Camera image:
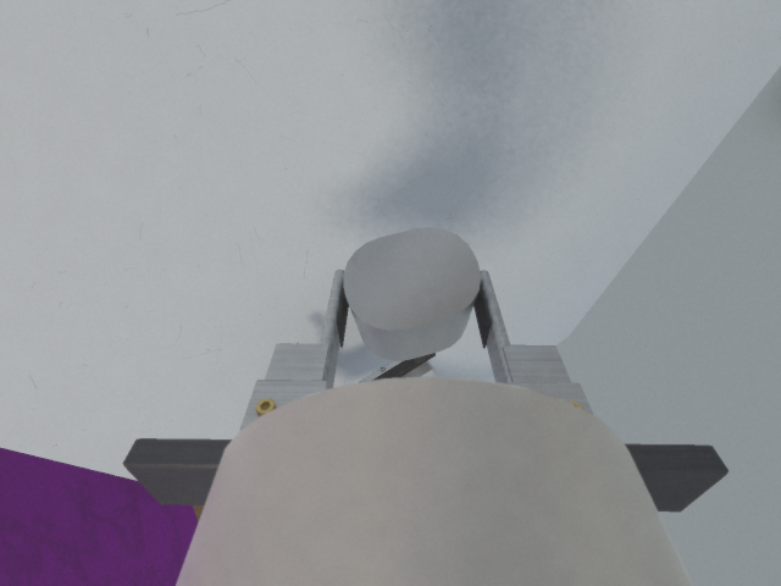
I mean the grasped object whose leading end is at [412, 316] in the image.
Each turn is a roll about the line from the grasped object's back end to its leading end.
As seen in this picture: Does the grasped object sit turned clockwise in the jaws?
no
